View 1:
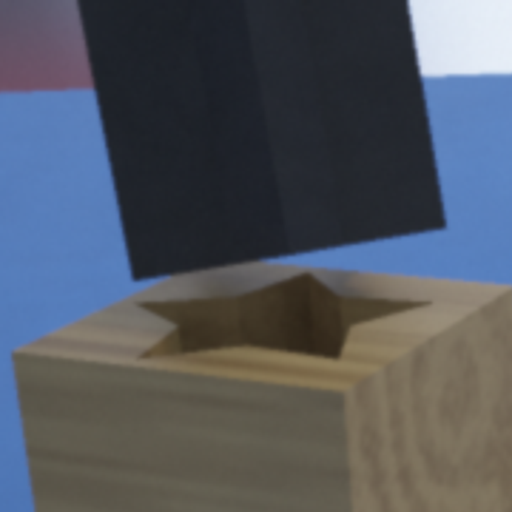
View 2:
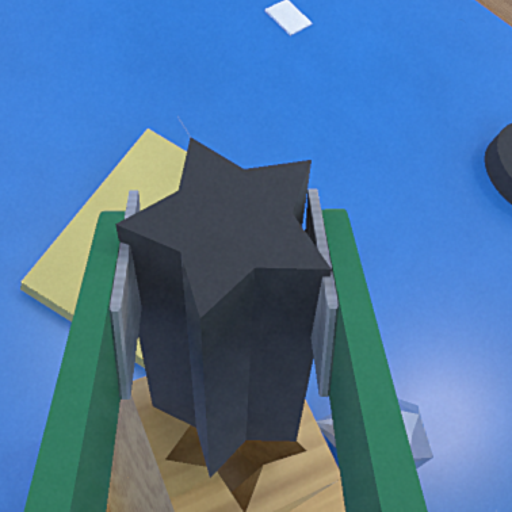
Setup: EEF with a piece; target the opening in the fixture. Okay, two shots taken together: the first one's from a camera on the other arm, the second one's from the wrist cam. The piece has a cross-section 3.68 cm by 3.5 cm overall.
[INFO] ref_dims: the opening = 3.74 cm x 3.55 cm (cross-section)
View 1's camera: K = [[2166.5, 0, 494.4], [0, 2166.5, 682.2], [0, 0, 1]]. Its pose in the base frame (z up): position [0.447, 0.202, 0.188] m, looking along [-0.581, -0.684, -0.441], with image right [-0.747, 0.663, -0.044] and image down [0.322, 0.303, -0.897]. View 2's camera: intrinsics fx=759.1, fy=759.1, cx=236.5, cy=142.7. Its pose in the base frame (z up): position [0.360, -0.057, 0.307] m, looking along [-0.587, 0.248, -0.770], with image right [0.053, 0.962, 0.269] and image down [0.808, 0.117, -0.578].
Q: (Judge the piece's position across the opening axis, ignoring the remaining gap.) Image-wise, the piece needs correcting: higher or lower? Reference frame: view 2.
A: Lower

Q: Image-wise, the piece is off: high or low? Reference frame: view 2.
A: High

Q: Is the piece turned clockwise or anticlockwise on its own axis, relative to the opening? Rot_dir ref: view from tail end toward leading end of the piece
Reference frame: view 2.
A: clockwise

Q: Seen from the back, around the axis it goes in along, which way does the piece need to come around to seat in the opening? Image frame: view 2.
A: Counterclockwise

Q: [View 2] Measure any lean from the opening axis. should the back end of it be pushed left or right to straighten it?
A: right

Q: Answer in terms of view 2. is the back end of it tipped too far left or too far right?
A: left

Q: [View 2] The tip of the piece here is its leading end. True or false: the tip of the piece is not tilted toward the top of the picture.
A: True

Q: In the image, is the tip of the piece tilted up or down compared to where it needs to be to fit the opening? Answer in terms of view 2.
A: down

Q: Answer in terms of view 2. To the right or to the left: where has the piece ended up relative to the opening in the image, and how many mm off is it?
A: To the left, 3 mm

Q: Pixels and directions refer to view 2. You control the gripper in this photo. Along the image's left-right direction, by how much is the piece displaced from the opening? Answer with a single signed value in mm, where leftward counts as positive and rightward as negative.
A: +3 mm
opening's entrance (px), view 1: x=270, y=317
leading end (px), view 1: x=290, y=255
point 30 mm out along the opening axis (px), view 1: x=246, y=54
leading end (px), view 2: x=229, y=400
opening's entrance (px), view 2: x=235, y=430
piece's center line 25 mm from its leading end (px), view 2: x=229, y=358
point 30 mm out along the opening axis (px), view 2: x=271, y=392
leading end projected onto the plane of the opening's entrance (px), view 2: x=223, y=407
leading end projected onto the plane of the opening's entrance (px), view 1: x=294, y=302
